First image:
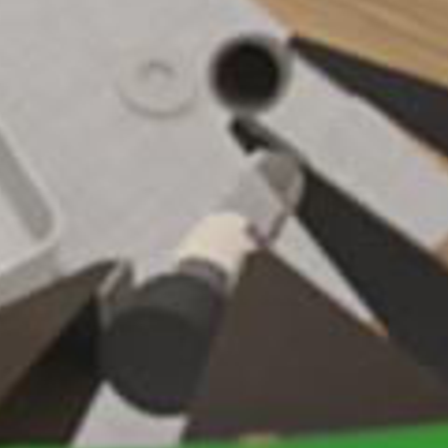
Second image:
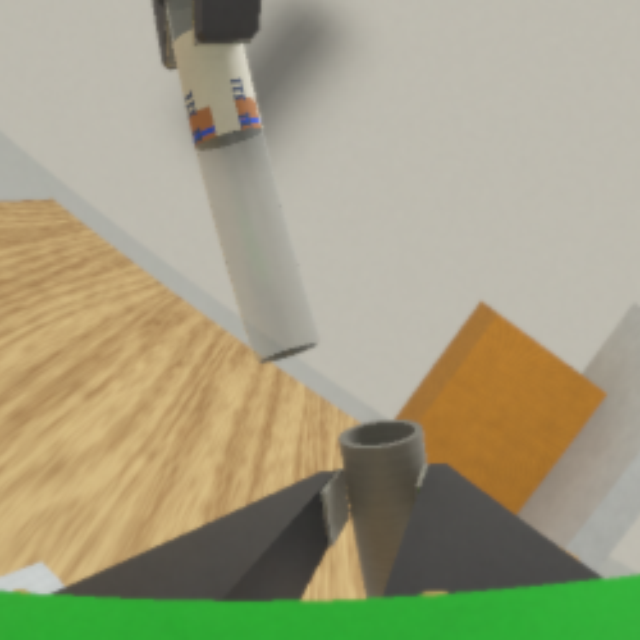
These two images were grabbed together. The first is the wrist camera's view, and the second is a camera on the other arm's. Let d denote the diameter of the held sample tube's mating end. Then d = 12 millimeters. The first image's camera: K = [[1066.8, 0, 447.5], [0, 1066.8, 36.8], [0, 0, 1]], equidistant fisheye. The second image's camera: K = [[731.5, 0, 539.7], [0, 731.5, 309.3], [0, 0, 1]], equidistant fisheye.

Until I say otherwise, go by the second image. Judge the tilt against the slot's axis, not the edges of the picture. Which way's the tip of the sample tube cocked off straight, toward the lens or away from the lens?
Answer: Toward
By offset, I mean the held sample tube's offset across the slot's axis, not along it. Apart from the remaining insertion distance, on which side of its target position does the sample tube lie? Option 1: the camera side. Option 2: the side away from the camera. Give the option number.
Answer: 1
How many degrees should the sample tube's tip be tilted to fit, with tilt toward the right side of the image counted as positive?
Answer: -10.2°
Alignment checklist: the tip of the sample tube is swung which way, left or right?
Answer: right
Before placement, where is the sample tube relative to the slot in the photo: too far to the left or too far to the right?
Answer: It's too far to the left.
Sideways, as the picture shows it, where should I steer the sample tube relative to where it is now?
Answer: Further right
